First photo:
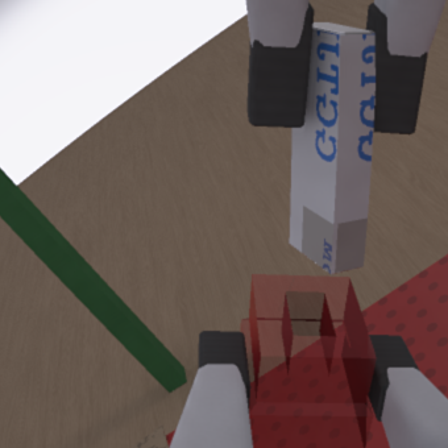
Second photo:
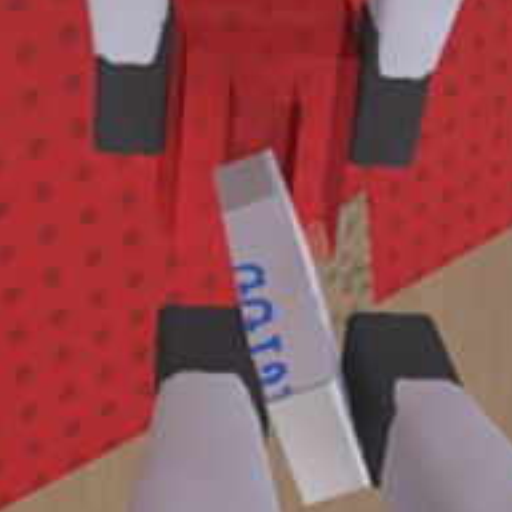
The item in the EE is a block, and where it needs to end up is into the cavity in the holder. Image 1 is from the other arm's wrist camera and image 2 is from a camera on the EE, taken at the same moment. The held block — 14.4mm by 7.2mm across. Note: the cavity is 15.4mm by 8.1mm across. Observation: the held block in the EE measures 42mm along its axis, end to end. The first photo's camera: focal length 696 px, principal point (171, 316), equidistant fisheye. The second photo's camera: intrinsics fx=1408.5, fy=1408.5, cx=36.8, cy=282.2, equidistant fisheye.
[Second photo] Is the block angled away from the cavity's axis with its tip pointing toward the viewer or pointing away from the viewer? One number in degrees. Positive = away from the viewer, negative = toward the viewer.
-5
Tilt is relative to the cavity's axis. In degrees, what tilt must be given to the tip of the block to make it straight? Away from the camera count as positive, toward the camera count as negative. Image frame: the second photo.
+5°
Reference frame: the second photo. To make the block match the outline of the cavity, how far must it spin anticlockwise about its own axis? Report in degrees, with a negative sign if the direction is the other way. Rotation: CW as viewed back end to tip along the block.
-24
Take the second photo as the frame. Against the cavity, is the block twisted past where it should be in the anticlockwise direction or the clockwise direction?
anticlockwise
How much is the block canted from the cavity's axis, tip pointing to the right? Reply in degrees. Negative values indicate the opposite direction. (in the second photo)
-2
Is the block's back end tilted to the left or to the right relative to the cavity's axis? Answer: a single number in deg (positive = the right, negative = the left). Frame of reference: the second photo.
2
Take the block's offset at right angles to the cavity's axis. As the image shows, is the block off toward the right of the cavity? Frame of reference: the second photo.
No
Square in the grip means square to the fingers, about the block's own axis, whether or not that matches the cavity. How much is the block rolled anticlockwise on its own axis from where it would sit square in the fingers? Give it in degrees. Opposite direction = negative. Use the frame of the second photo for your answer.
24
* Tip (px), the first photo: (325, 255)
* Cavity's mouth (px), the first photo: (309, 312)
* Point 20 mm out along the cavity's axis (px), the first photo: (321, 220)
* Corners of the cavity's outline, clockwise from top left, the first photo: (285, 291), (324, 292), (336, 336), (293, 335)
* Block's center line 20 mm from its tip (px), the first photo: (330, 151)
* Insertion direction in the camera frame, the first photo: [0.00, 0.83, 0.56]
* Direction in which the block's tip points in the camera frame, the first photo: [0.05, 0.86, 0.50]
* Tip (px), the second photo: (261, 207)
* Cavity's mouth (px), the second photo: (264, 159)
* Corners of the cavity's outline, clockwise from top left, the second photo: (236, 101), (302, 105), (289, 215), (226, 212)
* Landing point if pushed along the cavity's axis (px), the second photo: (251, 160)
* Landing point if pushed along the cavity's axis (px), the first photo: (317, 312)
